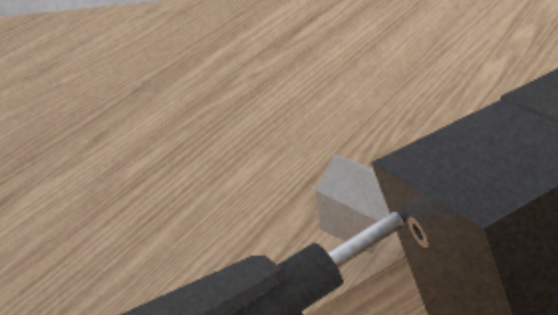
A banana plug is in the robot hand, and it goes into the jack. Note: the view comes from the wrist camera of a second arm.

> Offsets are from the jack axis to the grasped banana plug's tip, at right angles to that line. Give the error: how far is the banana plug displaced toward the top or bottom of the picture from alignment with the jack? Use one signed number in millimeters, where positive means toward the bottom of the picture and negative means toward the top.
-4.7 mm
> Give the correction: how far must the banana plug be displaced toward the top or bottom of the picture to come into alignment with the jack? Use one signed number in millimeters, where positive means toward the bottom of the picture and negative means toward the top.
+4.7 mm
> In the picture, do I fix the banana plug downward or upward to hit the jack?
Fix it downward in the picture.
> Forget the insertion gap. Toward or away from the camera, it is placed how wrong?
Too far away from the camera
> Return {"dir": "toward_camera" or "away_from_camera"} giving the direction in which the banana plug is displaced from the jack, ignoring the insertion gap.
{"dir": "away_from_camera"}
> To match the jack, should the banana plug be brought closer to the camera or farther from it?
Closer
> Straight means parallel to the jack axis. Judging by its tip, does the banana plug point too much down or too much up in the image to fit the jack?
up
